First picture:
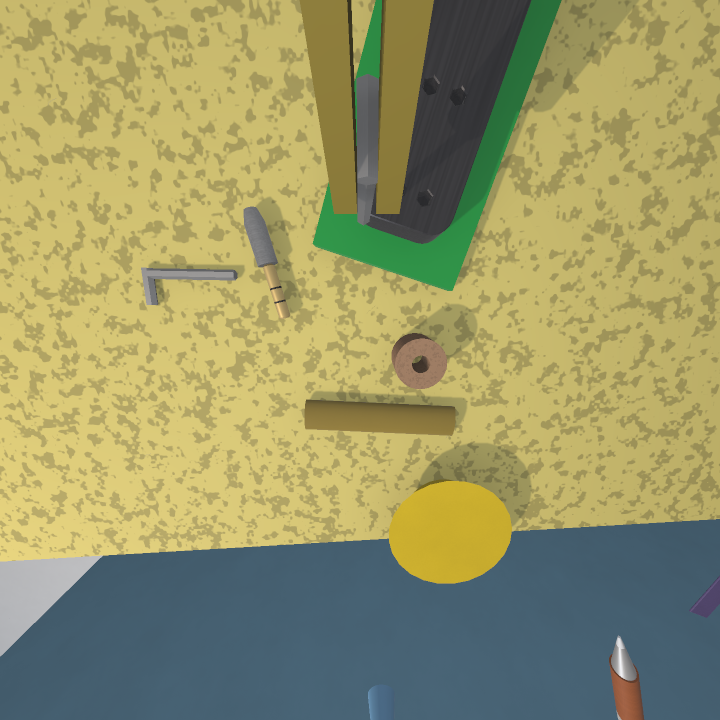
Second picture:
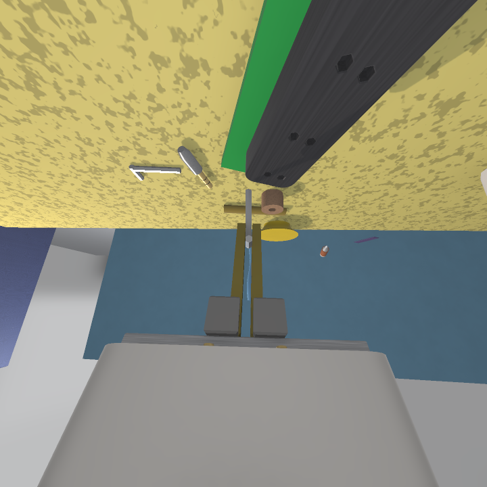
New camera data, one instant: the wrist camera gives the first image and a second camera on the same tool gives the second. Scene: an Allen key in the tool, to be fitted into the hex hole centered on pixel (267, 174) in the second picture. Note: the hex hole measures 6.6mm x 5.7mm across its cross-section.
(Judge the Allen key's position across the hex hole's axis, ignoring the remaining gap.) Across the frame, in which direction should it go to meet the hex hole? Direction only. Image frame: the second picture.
right
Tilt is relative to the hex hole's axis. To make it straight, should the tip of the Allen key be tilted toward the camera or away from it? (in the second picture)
The tip should be tilted 2° away from the camera.
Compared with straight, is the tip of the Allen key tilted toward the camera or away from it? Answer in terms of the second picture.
The tip is tilted 2° toward the camera.
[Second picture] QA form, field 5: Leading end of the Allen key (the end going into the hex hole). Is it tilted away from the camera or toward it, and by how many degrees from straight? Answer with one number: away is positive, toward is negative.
-2°
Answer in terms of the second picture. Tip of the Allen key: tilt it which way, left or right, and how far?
2° to the right
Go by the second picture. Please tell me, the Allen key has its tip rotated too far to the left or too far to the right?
Too far to the left.
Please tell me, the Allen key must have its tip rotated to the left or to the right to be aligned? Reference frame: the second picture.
To the right.
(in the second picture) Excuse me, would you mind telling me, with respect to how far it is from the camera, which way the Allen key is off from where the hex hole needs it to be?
Too far from the camera
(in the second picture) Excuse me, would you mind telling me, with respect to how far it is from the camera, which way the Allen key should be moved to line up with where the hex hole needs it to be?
Nearer the camera
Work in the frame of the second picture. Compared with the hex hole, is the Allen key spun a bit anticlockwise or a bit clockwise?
anticlockwise
